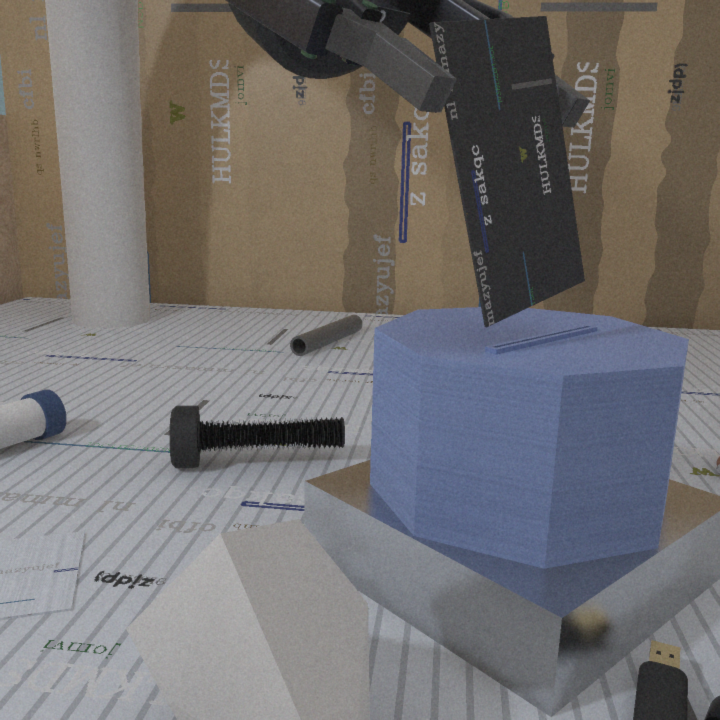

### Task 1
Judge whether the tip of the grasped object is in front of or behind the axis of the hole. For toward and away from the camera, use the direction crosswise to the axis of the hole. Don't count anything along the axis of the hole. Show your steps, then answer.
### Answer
Tip at (538, 302), hole at (545, 335)
Gap along the axis ≈ 11.8 mm
Pushed straight in, it lands at (535, 338)
Its miss has a component of 3.3 px toward the viewer
Scale that way ≈ 0.63 px/mm
Offset = 3.3 / 0.63 = 5.2 mm
Final answer: in front

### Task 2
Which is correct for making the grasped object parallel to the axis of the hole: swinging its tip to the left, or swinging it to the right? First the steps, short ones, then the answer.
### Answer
Tip at (538, 302)
50 mm back along its center line: (512, 144)
If it were straight, that would be at (552, 140)
The difference has a component of 39.1 px to the left
At about 3.36 px/mm, that's 39.1 / 3.36 = 11.6 mm
Its top leans asin(11.6 / 50) = 13° that way, so its tip points to the right
Final answer: left

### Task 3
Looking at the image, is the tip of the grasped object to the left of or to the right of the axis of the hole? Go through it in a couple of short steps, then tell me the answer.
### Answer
Tip at (538, 302), hole at (545, 335)
Gap along the axis ≈ 11.8 mm
Pushed straight in, it lands at (535, 338)
Its miss has a component of 10.0 px to the left
Scale that way ≈ 3.13 px/mm
Offset = 10.0 / 3.13 = 3.2 mm
Final answer: left
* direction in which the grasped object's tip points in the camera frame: [0.22, 0.95, 0.24]
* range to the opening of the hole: 24.6 cm
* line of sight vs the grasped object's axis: 78°
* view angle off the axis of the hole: 78°
